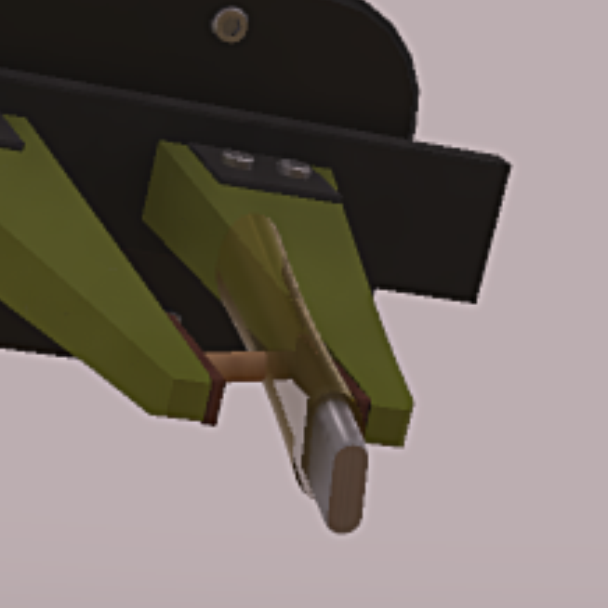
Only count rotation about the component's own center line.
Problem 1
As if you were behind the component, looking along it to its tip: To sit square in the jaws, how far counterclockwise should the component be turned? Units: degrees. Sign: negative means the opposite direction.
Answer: 12
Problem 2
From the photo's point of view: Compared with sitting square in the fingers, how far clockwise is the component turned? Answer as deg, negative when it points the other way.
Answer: -12
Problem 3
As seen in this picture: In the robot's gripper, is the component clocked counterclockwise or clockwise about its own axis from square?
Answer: counterclockwise
